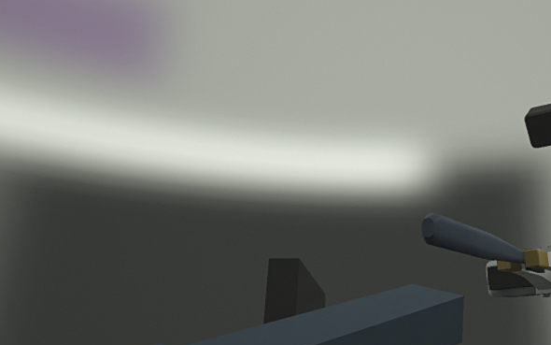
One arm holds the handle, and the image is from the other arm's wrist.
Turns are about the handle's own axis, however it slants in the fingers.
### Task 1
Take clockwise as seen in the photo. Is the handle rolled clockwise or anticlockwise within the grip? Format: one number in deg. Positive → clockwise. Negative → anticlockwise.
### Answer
4
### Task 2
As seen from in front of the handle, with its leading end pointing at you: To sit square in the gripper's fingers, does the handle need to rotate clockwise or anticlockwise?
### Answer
Anticlockwise
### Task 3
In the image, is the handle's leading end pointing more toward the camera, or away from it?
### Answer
Toward
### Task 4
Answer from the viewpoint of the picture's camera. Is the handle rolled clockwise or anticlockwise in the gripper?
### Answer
Clockwise
